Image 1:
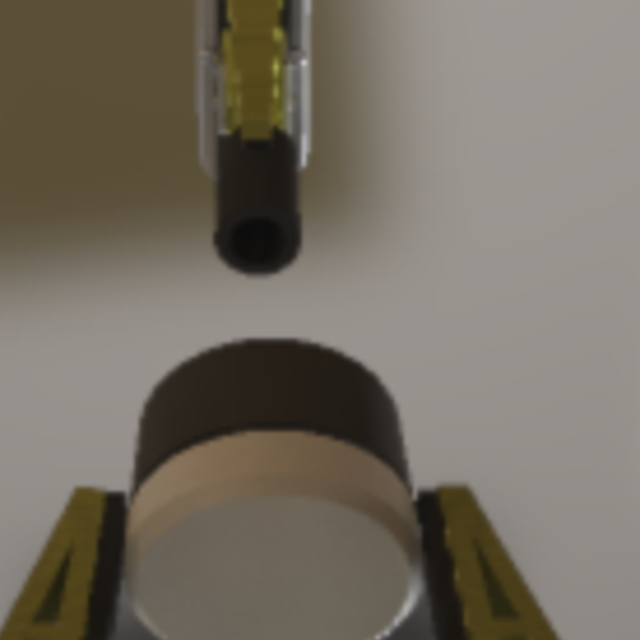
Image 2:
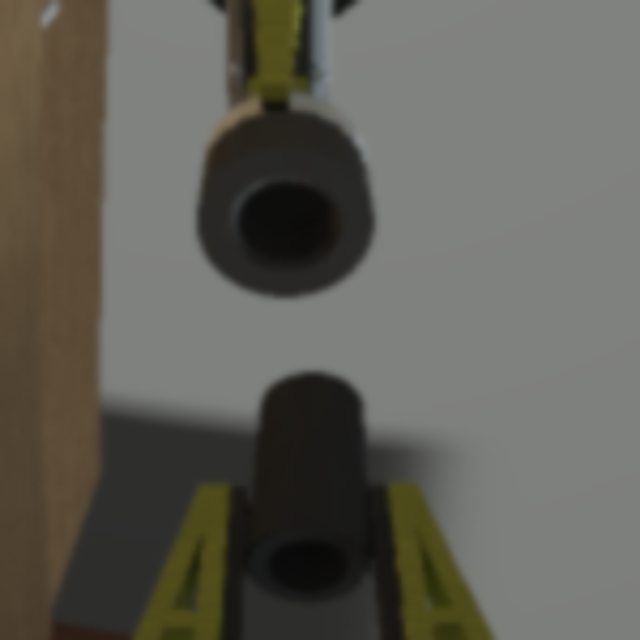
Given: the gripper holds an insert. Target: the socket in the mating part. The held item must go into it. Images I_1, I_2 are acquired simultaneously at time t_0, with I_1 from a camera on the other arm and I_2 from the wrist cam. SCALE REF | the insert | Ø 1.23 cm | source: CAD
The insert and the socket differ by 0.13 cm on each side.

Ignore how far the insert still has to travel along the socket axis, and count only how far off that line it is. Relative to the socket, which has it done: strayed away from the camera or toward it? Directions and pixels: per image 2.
toward

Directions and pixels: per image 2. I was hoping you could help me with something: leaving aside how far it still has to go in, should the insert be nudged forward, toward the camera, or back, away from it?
back

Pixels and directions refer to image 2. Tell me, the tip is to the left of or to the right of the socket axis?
right

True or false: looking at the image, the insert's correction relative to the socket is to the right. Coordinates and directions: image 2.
False

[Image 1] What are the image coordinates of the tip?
[257, 241]

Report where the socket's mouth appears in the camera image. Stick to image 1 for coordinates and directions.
[269, 438]

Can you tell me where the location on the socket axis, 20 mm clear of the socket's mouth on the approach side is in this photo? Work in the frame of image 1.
[267, 339]

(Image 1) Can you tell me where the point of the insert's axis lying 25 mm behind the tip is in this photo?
[258, 160]

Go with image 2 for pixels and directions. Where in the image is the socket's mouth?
[285, 225]

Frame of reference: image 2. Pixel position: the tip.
[312, 411]

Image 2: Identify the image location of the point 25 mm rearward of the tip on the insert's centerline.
[308, 553]

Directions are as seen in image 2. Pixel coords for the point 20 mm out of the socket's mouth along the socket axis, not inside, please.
[285, 290]

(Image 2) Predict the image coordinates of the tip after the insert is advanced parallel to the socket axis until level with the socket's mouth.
[304, 220]

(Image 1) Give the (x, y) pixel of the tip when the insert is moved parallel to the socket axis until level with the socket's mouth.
[261, 458]

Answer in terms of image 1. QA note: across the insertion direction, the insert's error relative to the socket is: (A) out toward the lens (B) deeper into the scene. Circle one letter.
B

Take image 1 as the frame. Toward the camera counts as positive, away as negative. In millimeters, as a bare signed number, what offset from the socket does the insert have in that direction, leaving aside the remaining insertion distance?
-3.0

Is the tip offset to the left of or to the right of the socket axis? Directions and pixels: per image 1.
left

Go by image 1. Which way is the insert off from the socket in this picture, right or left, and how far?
Left, 0.9 mm
